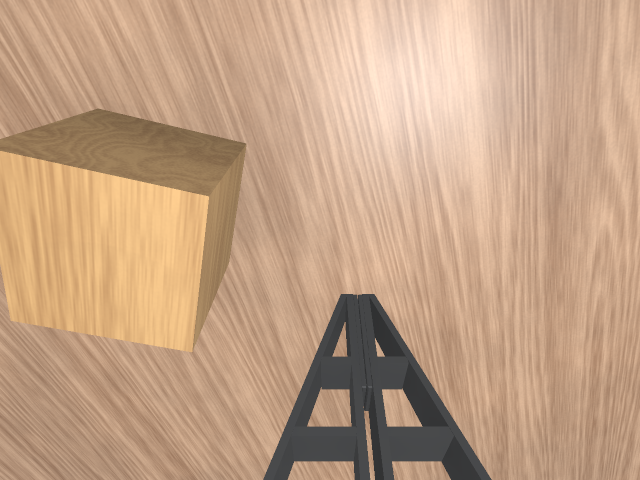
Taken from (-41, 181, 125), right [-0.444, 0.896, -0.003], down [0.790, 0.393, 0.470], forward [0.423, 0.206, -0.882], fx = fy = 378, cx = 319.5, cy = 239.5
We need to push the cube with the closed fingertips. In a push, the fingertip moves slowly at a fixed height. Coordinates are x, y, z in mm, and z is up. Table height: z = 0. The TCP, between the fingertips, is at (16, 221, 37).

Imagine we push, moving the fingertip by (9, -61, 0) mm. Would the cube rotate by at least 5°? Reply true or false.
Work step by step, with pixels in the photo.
The push goes from (356, 307) to (140, 251).
In the photo, it goes mostly left.
The center of mass is at (142, 222). Projected to the push's height, it's at (120, 244).
The push's line passes through the center of mass.
Pushing left, through the center of mass, slides it with almost no turn.
Answer: false

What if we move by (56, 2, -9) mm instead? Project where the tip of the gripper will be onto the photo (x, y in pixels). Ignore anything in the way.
(287, 399)

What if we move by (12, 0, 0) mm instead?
(336, 335)
